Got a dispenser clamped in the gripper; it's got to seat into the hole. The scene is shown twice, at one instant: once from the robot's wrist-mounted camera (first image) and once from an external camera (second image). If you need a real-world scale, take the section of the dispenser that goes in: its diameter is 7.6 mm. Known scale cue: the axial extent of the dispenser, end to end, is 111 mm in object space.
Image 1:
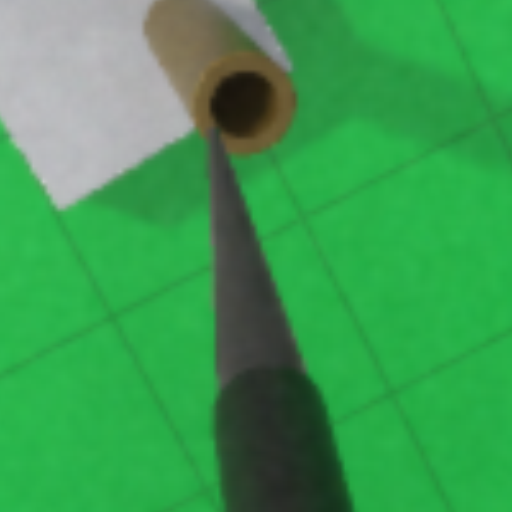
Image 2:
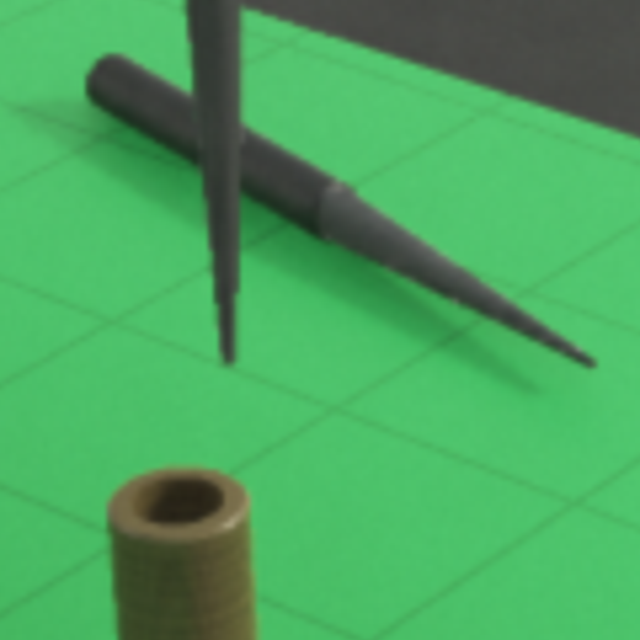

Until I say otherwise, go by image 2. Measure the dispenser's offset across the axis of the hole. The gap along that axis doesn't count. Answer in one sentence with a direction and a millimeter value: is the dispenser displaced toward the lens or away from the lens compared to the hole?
It is displaced 2.0 mm away from the lens.

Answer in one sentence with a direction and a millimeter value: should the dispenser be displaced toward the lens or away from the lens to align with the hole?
It should be displaced 2.0 mm toward the lens.

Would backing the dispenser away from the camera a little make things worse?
Yes

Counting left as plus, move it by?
5.5 mm

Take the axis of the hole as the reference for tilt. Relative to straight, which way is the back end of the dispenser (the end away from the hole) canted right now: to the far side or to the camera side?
Far side

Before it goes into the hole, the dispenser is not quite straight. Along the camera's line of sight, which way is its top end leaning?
Away from the camera
